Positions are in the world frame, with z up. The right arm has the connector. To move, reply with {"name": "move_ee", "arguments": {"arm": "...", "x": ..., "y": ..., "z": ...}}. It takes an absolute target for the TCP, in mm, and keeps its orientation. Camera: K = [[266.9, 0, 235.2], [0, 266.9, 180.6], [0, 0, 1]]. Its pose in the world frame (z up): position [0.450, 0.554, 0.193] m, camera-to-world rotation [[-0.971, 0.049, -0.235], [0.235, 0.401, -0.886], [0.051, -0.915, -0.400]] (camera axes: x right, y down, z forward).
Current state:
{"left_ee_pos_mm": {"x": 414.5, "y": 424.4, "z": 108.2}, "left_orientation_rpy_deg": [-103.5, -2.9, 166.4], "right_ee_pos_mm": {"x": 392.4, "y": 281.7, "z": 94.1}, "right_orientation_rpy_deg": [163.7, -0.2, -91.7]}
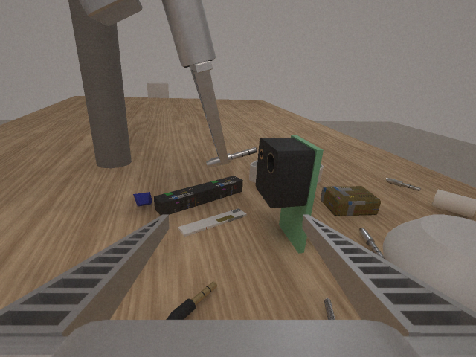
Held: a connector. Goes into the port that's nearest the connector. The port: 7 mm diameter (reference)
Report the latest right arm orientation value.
[163.7, -0.2, -91.7]
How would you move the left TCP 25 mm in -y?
{"name": "move_ee", "arguments": {"arm": "left", "x": 414.5, "y": 399.4, "z": 108.2}}
